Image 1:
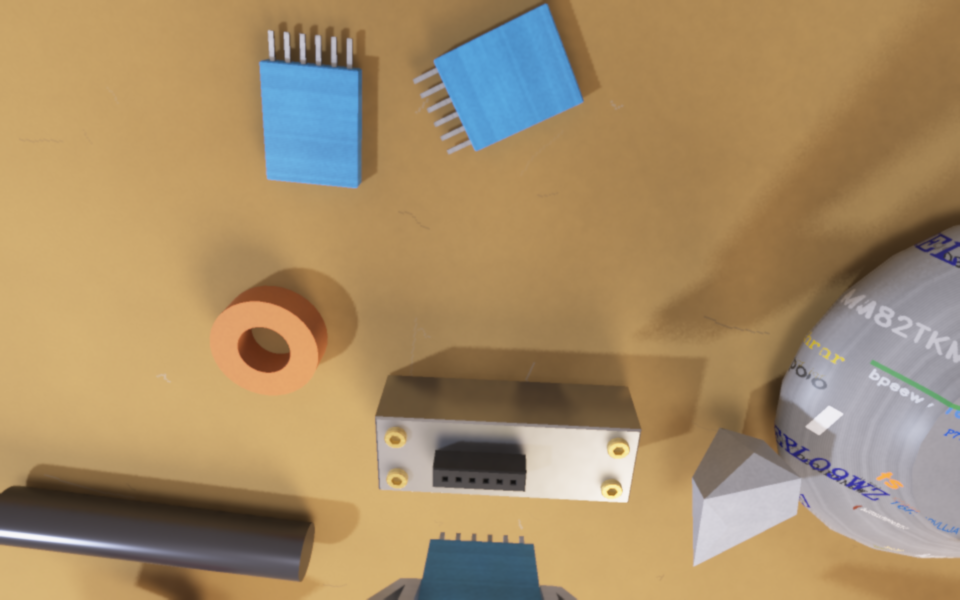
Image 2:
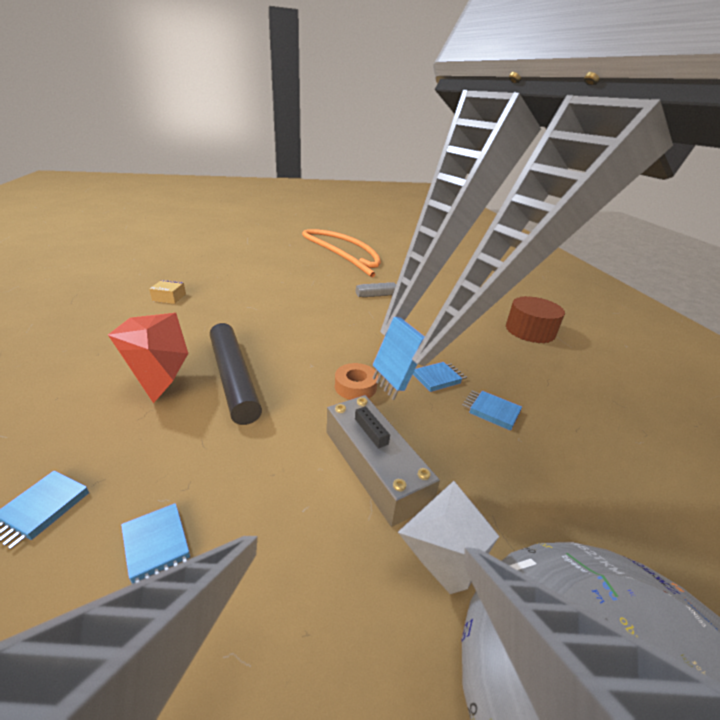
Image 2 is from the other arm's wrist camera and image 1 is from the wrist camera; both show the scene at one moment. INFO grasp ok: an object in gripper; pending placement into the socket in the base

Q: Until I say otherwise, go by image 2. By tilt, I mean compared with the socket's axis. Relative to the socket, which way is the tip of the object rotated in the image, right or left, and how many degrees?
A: Left, 16.1 degrees
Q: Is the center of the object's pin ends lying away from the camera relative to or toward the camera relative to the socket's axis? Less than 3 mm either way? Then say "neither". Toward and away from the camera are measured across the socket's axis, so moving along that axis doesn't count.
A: neither
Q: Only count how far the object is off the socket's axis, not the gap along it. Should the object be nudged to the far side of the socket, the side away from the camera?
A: No
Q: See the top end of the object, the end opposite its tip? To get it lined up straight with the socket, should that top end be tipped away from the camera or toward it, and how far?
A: Toward the camera, 11.6 degrees.
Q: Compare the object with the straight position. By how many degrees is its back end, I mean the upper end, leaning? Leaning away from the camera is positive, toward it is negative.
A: +11.6°
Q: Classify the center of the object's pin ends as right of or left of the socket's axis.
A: Right
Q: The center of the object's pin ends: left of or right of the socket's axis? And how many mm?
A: Right, 3 mm
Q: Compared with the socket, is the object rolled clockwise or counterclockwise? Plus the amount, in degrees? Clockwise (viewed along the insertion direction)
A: 0.0 degrees
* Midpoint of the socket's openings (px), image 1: (479, 480)
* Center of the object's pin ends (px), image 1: (482, 536)
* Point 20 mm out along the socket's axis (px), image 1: (475, 542)
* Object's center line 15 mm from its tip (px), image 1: (480, 573)
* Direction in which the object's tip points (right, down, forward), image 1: [0.02, -0.11, 0.99]
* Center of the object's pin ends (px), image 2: (383, 388)
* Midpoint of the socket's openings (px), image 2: (372, 421)
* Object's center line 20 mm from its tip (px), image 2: (399, 353)
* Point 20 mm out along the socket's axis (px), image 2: (375, 390)
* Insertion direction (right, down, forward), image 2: [-0.06, 0.83, 0.56]
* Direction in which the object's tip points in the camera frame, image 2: [-0.36, 0.85, 0.38]
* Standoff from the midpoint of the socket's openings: 21 mm
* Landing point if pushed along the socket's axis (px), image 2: (379, 420)
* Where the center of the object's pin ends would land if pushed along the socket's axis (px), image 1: (484, 471)
